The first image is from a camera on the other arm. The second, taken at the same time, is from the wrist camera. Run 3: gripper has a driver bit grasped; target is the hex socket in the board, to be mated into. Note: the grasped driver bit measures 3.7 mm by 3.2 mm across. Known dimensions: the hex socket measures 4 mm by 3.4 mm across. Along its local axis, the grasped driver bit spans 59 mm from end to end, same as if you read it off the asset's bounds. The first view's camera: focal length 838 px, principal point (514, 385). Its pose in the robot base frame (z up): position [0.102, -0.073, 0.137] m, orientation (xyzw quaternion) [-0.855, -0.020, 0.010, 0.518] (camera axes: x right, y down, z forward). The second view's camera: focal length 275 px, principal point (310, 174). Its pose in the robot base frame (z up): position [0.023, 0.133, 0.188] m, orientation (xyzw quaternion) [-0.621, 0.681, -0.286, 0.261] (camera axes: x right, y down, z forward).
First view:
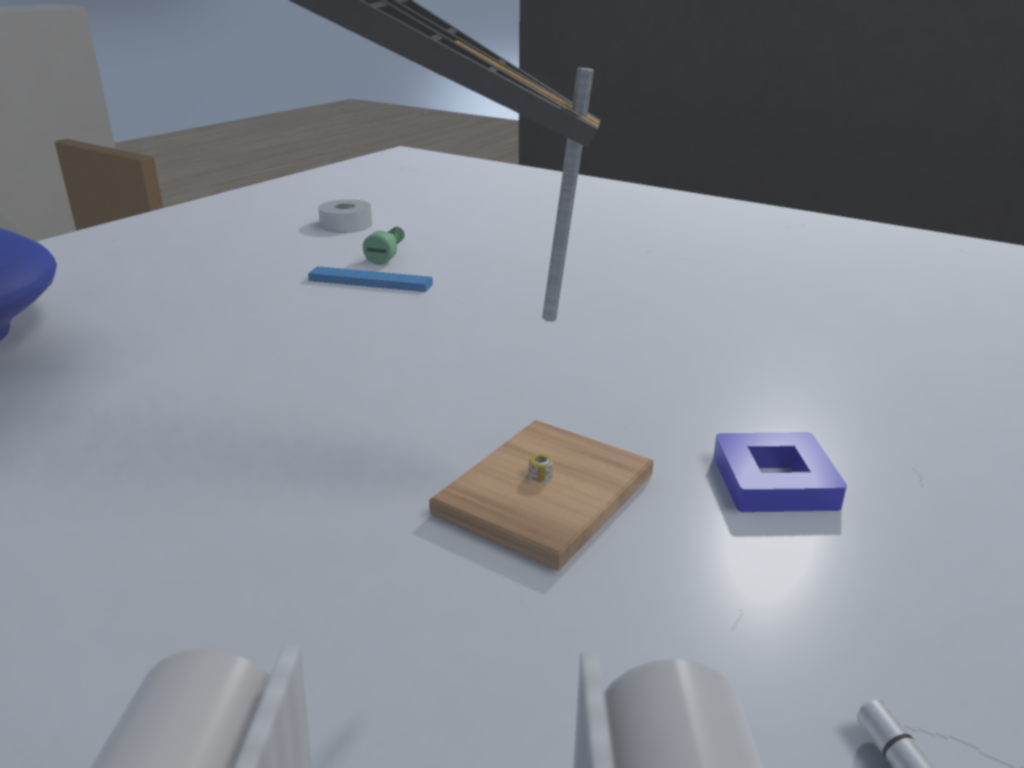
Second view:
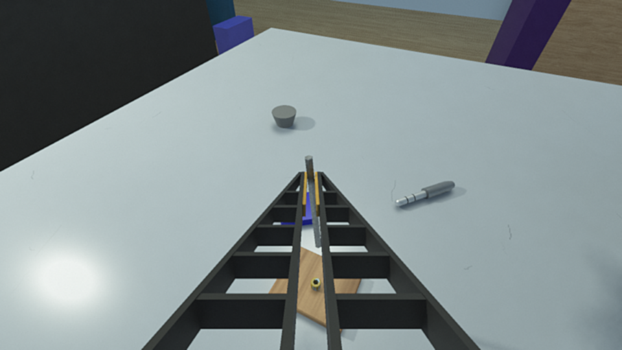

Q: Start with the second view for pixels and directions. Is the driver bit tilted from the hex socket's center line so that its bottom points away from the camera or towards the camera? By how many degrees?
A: 5.9° towards

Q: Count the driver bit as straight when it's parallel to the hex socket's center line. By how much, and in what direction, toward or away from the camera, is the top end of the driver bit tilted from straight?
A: 5.9° away from the camera

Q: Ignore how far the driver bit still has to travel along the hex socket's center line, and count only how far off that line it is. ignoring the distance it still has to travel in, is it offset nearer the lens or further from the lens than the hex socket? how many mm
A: further from the lens, 1.4 mm

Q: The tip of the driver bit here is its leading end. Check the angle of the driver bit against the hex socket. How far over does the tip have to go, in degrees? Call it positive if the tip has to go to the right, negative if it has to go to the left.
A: -5.1°

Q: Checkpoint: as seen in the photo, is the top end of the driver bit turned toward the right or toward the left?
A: left
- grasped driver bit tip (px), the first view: (548, 319)
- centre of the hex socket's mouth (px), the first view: (540, 459)
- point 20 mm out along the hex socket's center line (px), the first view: (542, 395)
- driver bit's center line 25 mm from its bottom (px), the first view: (563, 221)
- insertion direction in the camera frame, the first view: [0.00, 0.89, 0.46]
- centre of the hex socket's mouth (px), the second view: (315, 282)
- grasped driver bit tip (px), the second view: (318, 245)
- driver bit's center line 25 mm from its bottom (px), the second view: (314, 214)
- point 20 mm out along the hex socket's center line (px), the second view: (316, 267)
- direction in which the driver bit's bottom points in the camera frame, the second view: [0.08, 0.78, 0.62]
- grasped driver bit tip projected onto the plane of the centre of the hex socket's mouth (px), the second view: (317, 280)
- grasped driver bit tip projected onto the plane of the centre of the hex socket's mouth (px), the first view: (545, 461)

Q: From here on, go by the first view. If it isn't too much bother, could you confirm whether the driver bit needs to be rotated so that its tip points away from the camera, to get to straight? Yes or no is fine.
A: Yes

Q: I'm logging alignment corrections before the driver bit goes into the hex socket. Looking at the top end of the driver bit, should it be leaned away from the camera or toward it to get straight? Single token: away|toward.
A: toward
